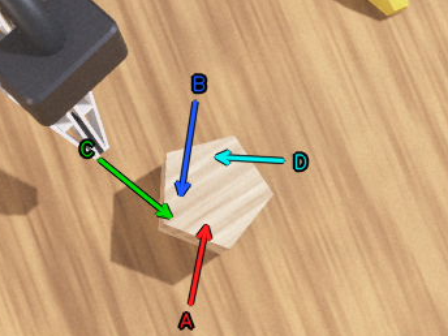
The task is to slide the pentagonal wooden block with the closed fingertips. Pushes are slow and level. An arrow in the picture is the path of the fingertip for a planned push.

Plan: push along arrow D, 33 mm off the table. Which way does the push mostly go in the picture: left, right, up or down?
left

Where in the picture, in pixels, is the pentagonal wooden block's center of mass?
[209, 195]

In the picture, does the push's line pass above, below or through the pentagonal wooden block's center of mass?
Above it

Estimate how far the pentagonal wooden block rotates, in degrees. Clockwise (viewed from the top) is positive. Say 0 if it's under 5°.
-36
